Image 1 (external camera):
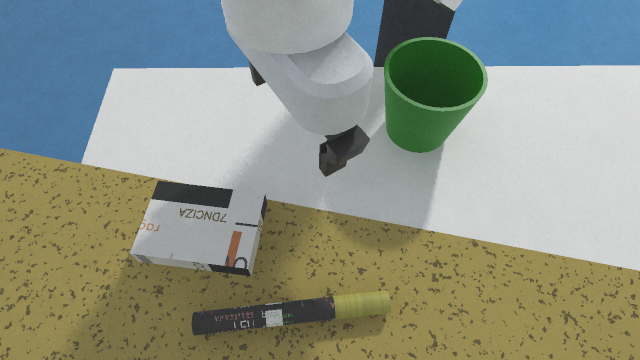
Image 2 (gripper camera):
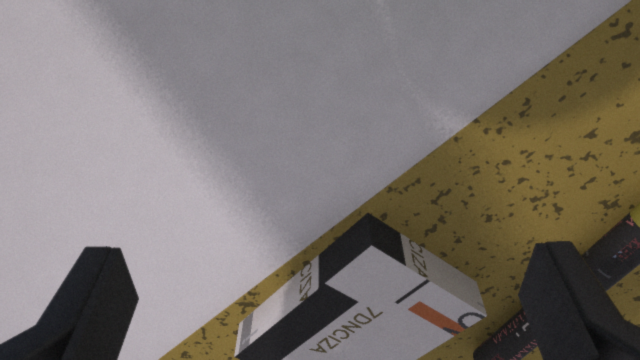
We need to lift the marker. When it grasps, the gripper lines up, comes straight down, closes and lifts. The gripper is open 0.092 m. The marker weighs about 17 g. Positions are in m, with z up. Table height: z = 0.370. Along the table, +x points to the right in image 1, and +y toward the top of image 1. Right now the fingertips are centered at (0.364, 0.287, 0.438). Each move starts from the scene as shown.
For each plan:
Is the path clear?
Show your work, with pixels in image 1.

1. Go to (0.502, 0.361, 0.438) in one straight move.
Path of the gripper's tip: (296, 120) to (460, 53)
Height above the table: 0.068 m to 0.068 m
After 0.085 m, a finger hits the cup at (437, 110).
Answer: No.

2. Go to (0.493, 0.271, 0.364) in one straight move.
Path of the gripper's tip: (296, 120) to (442, 187)
Height above the table: 0.068 m to -0.006 m
After 0.091 m, the body of the gripper hits the cup at (398, 95).
Answer: No.

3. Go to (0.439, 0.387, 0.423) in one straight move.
Path of the gripper's tip: (296, 120) to (382, 46)
Height above the table: 0.068 m to 0.053 m
After 0.073 m, a finger hits the cup at (398, 95).
Answer: No.
